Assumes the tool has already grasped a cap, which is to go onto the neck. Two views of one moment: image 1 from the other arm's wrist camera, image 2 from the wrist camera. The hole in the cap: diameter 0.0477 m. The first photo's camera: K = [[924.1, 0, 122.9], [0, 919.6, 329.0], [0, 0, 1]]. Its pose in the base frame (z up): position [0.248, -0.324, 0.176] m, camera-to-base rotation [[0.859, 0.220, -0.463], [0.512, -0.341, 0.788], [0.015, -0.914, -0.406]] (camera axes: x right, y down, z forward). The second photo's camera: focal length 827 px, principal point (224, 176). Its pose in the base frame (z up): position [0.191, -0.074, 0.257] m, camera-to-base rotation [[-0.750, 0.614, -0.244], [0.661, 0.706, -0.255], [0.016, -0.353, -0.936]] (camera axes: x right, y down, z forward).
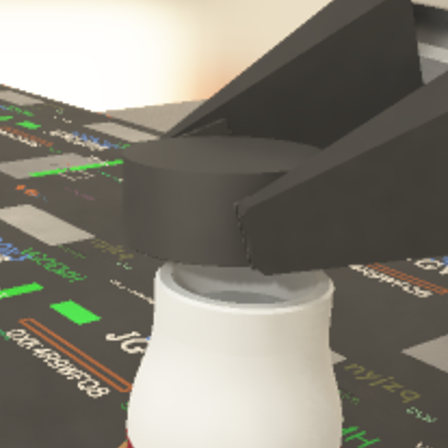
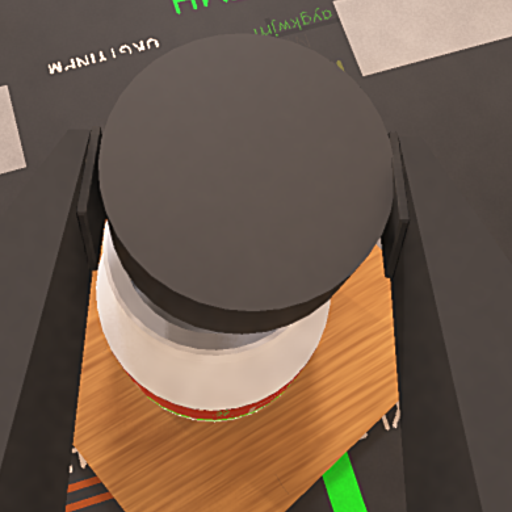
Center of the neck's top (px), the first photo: (244, 276)
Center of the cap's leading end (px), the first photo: (221, 237)
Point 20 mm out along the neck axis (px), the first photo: (249, 203)
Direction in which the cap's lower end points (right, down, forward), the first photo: [0.00, 0.93, 0.36]
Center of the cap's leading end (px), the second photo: (237, 204)
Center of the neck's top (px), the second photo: (214, 241)
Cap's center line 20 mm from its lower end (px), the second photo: (247, 168)
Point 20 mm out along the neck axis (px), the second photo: (214, 212)
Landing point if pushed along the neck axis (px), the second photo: (236, 218)
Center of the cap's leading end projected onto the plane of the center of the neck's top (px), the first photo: (219, 272)

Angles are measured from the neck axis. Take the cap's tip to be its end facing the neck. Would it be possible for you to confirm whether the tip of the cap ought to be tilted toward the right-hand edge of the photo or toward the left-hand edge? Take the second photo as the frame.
It ought to be tilted toward the right-hand edge.

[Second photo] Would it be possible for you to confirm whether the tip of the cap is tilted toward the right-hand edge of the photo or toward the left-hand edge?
It is tilted toward the left-hand edge.

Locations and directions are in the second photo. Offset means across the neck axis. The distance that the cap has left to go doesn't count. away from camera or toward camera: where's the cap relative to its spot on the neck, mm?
away from camera, 5.3 mm

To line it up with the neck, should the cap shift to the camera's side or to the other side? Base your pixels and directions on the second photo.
the camera's side

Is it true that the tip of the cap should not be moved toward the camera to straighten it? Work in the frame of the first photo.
Yes
